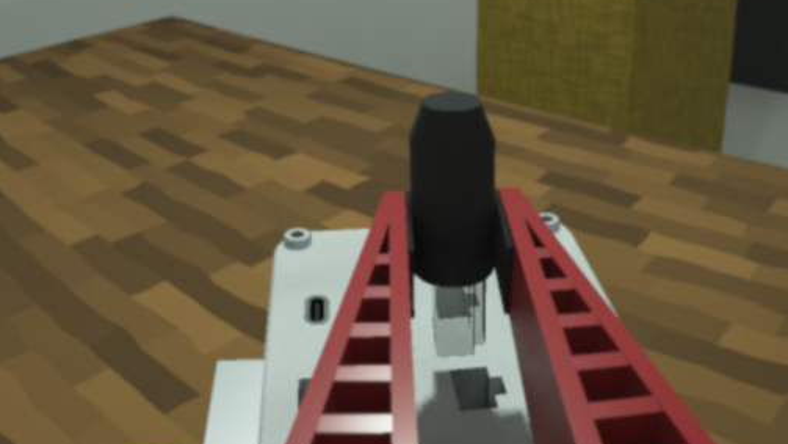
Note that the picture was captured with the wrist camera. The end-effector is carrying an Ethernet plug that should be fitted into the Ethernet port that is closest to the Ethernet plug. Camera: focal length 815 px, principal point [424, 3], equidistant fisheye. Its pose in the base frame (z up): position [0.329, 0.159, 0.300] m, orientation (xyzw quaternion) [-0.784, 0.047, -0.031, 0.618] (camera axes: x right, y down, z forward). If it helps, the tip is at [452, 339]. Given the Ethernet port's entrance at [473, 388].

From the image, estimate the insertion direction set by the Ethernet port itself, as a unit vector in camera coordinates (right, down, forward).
[0.01, 0.97, 0.23]
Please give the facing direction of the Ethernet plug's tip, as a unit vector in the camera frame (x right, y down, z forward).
[0.02, 0.99, 0.15]
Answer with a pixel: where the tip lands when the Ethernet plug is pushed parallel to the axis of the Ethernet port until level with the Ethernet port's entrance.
[452, 373]
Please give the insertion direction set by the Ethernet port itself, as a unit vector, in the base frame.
[0.00, 0.00, -1.00]
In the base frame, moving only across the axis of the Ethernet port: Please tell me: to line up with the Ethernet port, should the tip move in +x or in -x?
+x
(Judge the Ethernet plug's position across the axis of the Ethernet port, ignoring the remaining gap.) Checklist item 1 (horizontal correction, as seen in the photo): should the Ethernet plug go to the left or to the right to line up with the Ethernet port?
Right
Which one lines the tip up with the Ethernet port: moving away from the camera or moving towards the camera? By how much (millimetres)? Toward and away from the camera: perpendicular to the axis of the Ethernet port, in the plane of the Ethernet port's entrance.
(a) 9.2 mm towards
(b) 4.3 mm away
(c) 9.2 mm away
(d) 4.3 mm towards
d
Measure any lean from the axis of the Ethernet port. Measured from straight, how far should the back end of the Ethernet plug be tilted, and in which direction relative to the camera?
5°, toward the camera
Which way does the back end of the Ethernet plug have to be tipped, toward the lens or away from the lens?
Toward the lens
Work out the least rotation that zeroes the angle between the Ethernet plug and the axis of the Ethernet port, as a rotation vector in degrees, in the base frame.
[5, 0, 0]
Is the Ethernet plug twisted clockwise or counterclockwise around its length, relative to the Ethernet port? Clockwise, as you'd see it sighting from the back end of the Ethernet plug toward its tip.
Clockwise
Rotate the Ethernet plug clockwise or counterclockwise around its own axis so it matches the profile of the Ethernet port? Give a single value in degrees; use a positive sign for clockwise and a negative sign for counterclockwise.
-4
